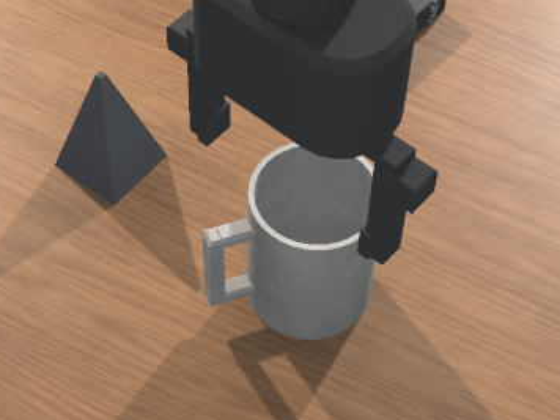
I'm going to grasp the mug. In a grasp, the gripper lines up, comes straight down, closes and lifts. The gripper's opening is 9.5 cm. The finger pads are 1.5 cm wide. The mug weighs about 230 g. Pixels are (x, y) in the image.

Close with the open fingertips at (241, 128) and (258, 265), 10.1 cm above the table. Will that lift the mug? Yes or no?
No
